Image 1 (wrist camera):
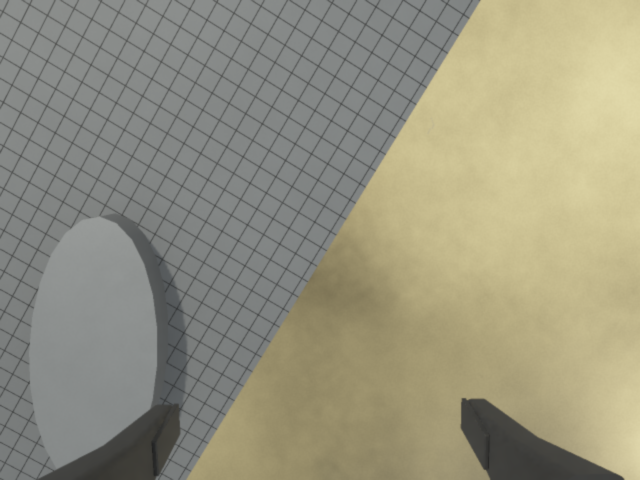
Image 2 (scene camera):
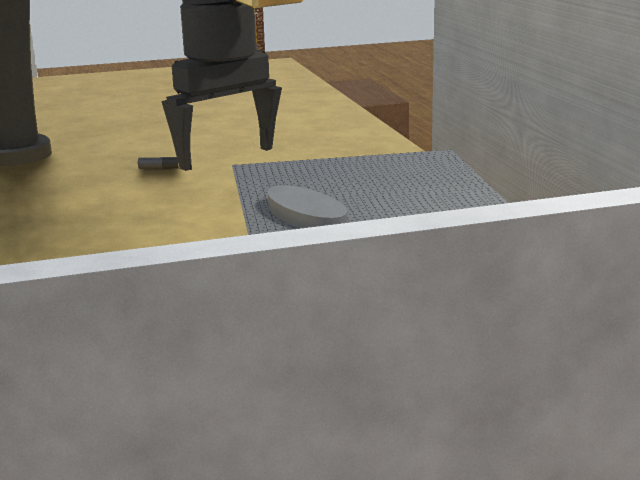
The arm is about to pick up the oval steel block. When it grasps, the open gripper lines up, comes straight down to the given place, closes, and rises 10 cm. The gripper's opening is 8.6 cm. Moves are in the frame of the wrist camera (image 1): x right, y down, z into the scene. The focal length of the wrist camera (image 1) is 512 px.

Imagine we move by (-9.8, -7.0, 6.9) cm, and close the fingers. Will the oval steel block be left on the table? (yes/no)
yes
